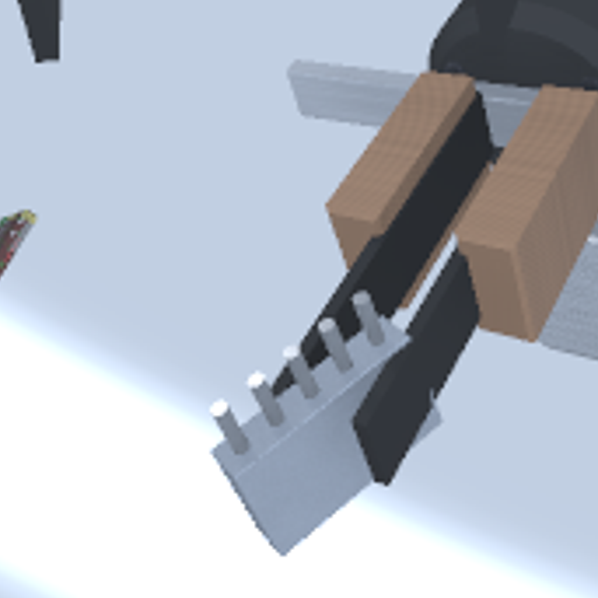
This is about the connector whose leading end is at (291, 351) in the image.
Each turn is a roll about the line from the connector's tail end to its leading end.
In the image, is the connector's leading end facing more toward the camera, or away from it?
toward
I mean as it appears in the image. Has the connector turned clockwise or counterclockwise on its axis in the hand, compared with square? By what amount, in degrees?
23° clockwise
